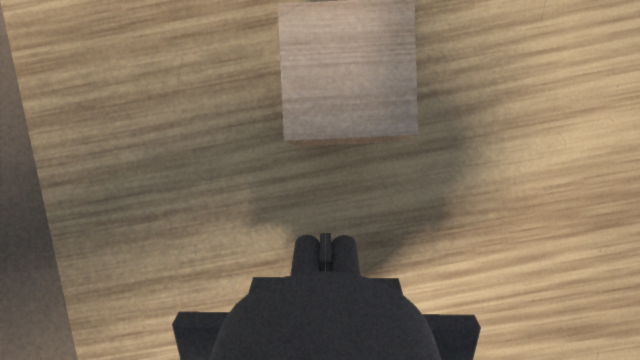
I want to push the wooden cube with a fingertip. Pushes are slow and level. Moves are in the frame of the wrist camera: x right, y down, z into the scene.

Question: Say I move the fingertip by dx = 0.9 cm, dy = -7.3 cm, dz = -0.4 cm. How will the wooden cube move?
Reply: It slides along with almost no turn.

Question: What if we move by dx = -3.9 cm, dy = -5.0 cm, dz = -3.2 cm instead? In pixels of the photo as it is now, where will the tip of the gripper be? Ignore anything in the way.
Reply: (213, 121)
